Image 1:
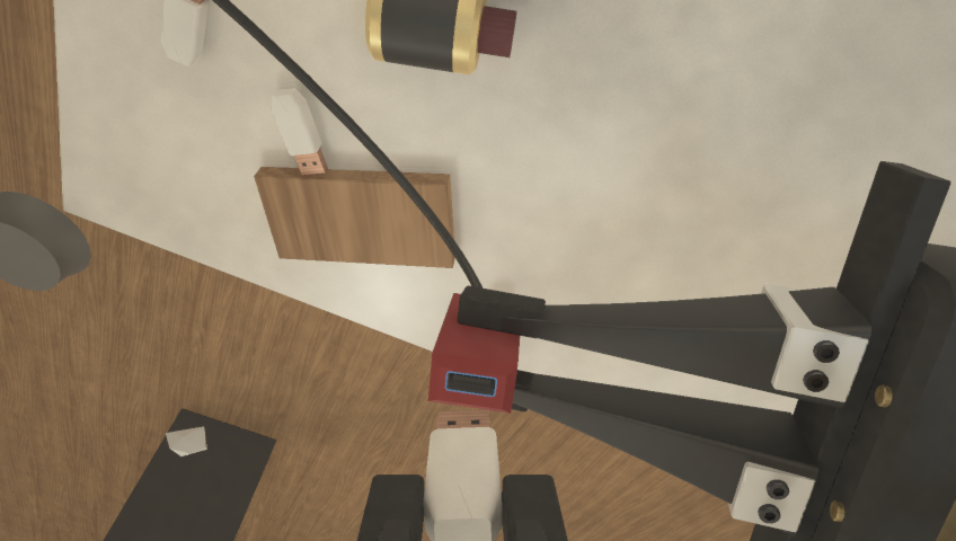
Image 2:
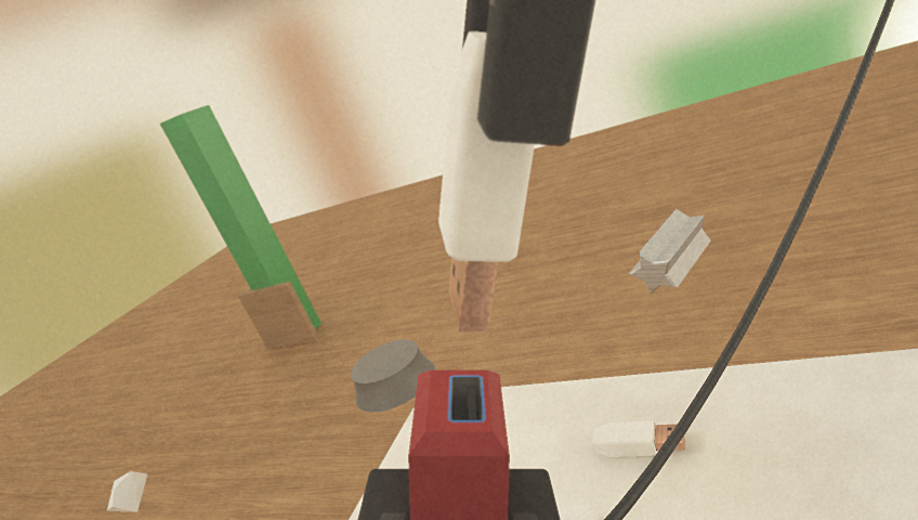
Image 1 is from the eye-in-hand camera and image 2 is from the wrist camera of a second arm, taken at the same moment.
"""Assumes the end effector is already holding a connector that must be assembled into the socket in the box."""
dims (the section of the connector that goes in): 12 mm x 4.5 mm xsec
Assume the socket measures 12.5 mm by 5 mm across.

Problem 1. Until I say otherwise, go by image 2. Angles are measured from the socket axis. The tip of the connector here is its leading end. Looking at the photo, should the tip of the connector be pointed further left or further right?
It should be pointed further right.
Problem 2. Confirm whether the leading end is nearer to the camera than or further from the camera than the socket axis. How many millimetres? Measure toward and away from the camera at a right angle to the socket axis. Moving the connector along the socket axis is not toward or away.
0 mm
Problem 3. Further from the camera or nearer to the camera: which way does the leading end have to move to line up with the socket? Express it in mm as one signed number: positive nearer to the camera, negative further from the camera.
0
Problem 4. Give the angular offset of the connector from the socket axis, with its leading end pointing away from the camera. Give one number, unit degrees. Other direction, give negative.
6.0
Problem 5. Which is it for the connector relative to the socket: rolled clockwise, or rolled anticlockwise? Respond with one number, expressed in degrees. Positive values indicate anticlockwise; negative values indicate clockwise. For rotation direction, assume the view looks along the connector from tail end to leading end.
8.1
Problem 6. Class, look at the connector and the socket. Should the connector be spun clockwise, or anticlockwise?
clockwise
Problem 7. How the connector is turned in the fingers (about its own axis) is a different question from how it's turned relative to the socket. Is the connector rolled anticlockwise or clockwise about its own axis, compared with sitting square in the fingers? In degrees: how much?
2.6° anticlockwise
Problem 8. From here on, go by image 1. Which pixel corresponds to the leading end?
(463, 418)
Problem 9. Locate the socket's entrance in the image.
(470, 384)
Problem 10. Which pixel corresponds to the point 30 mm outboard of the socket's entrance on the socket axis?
(455, 457)
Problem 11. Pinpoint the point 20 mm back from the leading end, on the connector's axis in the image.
(463, 468)
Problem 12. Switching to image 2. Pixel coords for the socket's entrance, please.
(466, 397)
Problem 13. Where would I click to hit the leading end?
(467, 310)
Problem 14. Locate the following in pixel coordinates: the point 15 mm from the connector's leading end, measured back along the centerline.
(477, 221)
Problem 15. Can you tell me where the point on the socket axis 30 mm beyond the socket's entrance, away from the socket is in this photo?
(467, 222)
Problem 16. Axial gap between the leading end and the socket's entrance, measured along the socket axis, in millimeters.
16 mm
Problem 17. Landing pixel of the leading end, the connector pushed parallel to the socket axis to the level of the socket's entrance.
(466, 397)
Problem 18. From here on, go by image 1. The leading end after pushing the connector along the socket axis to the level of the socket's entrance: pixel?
(471, 384)
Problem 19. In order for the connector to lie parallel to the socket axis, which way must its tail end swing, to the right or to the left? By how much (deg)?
5.6° left
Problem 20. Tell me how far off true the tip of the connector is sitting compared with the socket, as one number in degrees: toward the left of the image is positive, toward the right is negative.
5.6°
